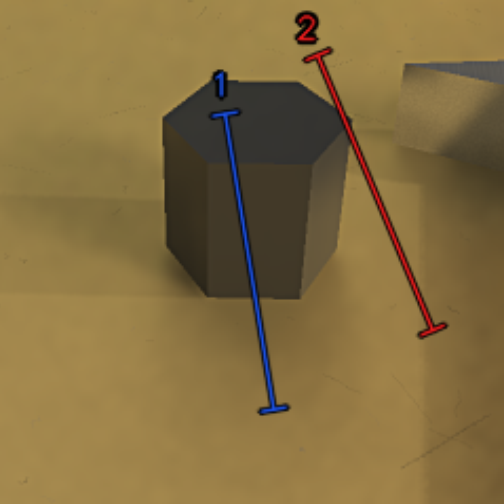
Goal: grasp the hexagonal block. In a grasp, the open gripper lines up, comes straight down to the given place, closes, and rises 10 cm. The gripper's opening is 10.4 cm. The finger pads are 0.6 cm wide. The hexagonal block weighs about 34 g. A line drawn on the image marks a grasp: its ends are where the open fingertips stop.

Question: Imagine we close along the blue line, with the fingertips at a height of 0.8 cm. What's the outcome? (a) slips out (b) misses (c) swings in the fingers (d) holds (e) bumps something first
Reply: d
